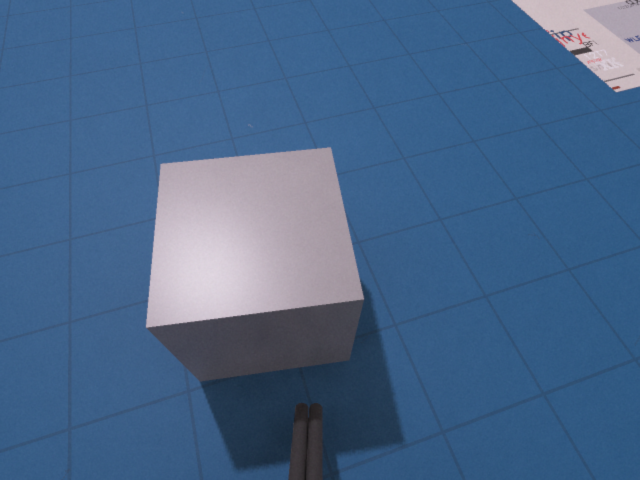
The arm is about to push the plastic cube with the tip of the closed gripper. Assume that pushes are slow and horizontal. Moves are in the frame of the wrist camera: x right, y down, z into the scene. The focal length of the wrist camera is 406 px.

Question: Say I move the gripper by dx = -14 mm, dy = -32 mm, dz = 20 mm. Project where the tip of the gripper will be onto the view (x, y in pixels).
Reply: (275, 318)

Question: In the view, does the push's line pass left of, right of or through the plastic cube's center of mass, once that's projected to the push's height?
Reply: Through it

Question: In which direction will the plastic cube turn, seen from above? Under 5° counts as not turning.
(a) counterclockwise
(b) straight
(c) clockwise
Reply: b
